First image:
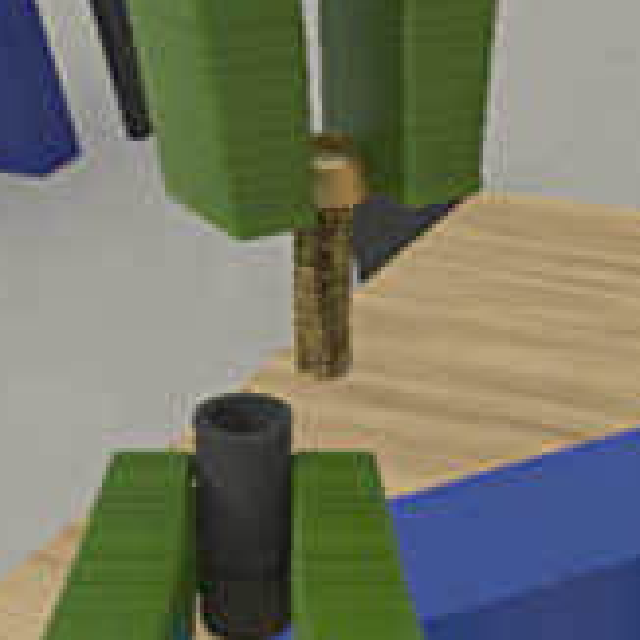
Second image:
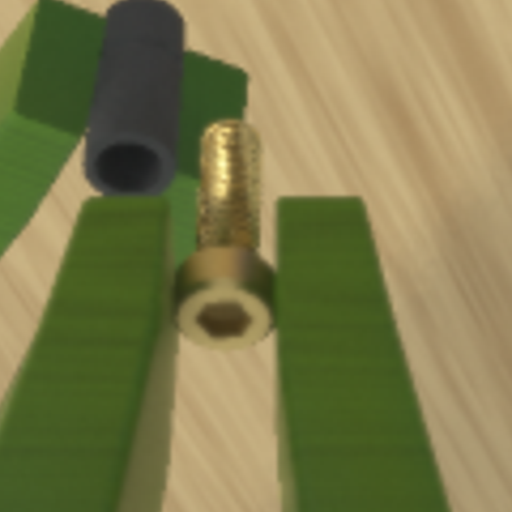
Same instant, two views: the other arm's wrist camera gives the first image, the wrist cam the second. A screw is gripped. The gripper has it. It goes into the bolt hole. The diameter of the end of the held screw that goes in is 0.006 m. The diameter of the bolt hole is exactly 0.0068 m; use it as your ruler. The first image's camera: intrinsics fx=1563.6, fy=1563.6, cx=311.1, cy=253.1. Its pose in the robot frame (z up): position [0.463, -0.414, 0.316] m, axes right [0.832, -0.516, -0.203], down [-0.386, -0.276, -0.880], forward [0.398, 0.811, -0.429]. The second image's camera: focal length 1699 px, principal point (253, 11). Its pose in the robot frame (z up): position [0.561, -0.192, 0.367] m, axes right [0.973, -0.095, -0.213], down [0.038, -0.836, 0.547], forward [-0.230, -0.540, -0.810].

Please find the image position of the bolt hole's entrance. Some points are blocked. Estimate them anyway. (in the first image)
(243, 415)
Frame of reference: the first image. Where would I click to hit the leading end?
(323, 368)
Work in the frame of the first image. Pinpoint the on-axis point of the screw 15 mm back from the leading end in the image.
(322, 228)
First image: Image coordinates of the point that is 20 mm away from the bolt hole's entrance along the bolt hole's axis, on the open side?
(239, 218)
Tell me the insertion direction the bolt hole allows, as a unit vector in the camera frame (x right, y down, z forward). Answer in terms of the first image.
[0.00, 0.92, 0.40]
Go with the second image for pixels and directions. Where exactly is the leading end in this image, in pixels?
(232, 141)
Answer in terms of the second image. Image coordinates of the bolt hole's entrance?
(128, 168)
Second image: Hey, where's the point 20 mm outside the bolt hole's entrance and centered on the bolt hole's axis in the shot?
(113, 317)
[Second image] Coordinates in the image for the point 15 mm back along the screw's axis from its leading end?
(227, 251)
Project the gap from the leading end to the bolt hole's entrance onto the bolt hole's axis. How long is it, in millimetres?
0.6 mm
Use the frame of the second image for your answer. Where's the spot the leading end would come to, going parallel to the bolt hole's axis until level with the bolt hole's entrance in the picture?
(232, 137)
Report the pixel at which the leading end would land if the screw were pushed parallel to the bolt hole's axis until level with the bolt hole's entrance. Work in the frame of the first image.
(323, 373)
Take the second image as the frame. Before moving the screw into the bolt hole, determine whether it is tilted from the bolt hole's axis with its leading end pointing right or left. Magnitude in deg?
1 degree right
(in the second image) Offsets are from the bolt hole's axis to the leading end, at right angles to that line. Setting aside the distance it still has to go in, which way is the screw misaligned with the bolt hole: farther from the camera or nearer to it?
Nearer
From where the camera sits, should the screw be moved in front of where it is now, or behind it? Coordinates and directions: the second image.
behind
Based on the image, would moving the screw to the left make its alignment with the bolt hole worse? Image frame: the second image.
No
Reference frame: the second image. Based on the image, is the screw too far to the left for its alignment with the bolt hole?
No
